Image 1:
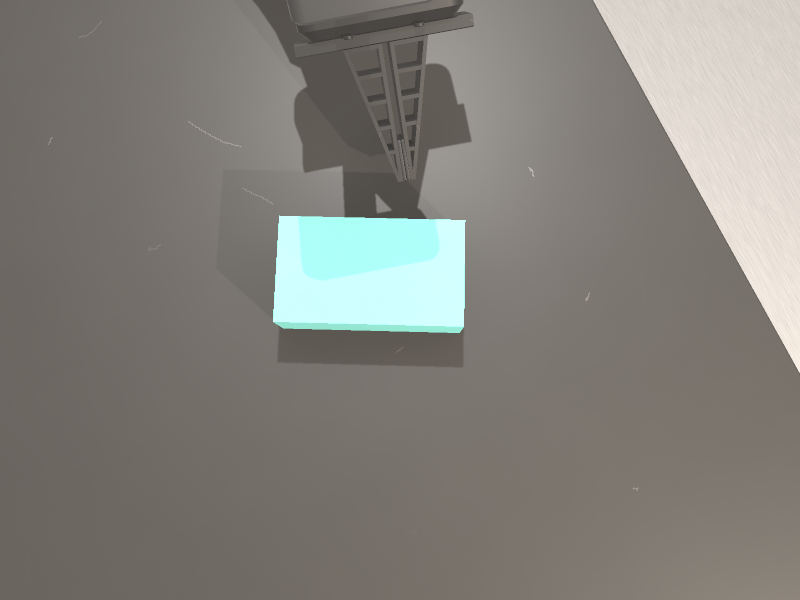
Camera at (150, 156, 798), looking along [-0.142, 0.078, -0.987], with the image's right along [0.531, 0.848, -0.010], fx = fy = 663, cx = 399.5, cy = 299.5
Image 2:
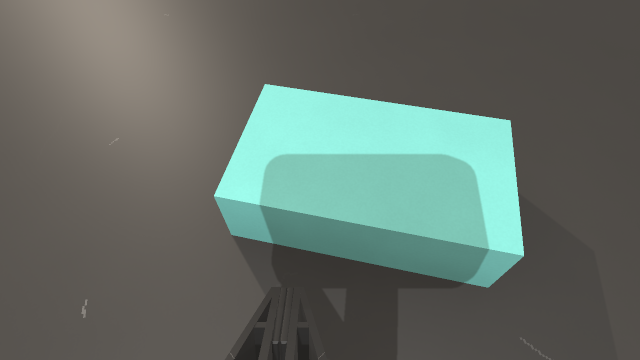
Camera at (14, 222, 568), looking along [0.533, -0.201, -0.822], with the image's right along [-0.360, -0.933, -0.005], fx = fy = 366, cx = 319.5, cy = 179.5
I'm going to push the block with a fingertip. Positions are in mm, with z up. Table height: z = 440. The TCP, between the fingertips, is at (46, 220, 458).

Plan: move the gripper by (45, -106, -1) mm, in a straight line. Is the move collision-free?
No

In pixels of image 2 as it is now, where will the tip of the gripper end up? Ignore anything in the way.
(493, 114)
